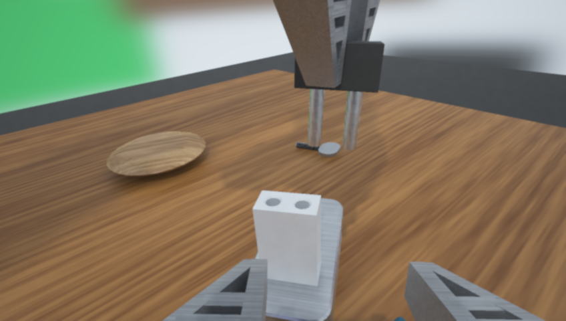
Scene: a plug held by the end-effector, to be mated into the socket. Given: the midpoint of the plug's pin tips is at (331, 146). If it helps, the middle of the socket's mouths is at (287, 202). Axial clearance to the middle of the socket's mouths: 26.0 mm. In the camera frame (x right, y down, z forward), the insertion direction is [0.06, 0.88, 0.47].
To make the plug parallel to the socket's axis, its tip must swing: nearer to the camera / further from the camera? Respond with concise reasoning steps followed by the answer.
If it were straight, the plug would be seen about 64° from end-on
It's seen about 70° from end-on
Its upper end leans 70 - 64 = 6° further from the camera, so its tip points nearer to the camera
Answer: Further
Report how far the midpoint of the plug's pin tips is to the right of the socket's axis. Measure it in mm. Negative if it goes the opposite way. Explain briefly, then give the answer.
Tip at (331, 146), socket at (287, 202)
Gap along the axis ≈ 26.0 mm
Pushed straight in, it lands at (330, 207)
Its miss has a component of 43.1 px to the right
Scale that way ≈ 2.57 px/mm
Offset = 43.1 / 2.57 = 16.8 mm
Answer: 16.8
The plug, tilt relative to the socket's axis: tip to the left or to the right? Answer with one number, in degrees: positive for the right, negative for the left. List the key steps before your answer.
Tip at (331, 146)
10 mm back along its center line: (333, 117)
If it were straight, that would be at (331, 118)
The difference has a component of 2.2 px to the right
At about 3.06 px/mm, that's 2.2 / 3.06 = 0.7 mm
Its upper end leans asin(0.7 / 10) = 4° that way, so its tip points to the left
Answer: -4
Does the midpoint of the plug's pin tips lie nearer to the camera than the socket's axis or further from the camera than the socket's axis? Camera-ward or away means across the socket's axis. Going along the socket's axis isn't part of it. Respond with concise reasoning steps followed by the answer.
Tip at (331, 146), socket at (287, 202)
Gap along the axis ≈ 26.0 mm
Pushed straight in, it lands at (330, 207)
Its miss has a component of 5.9 px nearer to the camera
Scale that way ≈ 1.54 px/mm
Offset = 5.9 / 1.54 = 3.8 mm
Answer: Nearer
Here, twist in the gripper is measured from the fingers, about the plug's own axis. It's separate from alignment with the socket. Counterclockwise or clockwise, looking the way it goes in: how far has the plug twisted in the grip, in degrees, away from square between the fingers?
counterclockwise, 16 degrees
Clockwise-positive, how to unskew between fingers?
+16°
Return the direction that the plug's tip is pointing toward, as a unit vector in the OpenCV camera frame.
[-0.02, 0.92, 0.40]
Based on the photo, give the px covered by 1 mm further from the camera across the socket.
1.5
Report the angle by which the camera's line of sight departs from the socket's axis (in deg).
54 degrees
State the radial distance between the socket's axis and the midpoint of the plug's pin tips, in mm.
17.2 mm
